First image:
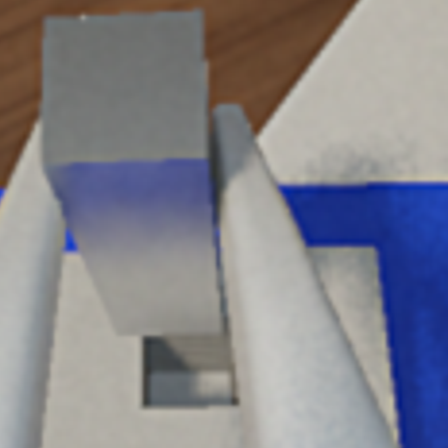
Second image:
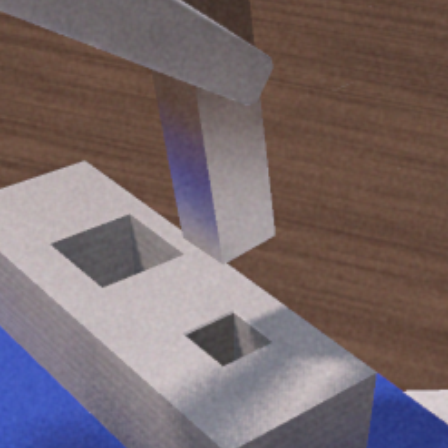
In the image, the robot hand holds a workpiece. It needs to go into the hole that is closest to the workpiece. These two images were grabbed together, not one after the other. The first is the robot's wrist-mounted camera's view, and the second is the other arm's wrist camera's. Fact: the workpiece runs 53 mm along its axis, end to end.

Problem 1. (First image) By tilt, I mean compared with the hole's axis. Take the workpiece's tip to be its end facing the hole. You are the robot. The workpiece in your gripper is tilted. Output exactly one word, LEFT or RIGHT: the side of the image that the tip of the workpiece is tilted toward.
RIGHT

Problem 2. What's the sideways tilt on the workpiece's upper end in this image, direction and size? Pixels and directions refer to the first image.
Left, 3°

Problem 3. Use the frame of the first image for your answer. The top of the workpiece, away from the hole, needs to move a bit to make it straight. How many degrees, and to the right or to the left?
3° to the right

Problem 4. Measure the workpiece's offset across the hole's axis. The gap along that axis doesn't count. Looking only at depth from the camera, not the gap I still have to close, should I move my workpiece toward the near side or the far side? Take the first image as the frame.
Toward the near side.

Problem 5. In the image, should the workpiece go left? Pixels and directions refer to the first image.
No

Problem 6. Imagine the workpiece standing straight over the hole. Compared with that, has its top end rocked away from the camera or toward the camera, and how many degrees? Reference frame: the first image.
Toward the camera, 7 degrees.

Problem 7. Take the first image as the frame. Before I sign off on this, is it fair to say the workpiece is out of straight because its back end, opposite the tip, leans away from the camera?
No

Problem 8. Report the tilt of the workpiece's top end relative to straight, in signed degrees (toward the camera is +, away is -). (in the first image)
+7°
